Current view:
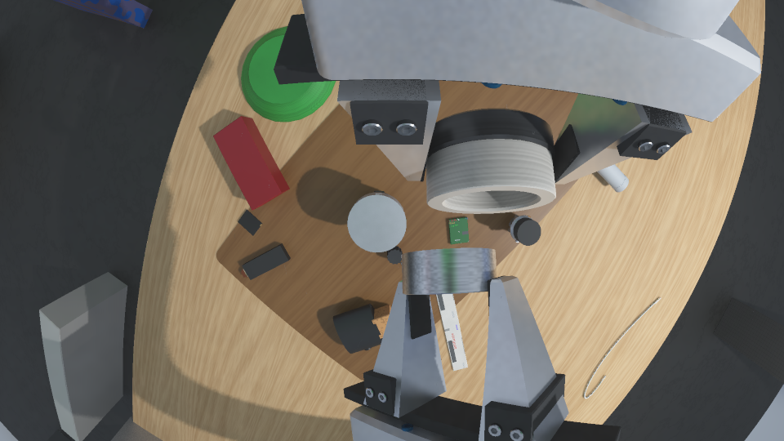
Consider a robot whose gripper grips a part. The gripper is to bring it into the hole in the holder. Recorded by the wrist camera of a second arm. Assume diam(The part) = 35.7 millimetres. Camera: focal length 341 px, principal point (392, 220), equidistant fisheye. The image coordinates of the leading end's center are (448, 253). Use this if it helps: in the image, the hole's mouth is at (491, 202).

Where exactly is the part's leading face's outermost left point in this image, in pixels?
(402, 255)
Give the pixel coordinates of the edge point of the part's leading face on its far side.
(451, 256)
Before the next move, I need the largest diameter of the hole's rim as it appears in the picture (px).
93 px
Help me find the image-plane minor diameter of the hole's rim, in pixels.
19 px
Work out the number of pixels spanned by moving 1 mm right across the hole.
2.6
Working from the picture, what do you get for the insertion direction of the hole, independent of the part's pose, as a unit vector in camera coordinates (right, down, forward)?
[0.00, -0.99, 0.16]
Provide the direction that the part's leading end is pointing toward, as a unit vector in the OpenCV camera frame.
[-0.02, -0.98, 0.19]
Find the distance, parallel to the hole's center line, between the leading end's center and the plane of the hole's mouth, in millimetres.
18.9 mm
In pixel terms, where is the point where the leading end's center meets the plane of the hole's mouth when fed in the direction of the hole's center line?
(447, 204)
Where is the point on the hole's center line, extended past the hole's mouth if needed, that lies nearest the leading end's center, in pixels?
(493, 252)
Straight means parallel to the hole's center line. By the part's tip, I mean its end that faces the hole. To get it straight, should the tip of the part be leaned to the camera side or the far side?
Lean it 2° to the camera side.
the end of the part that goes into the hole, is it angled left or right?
left
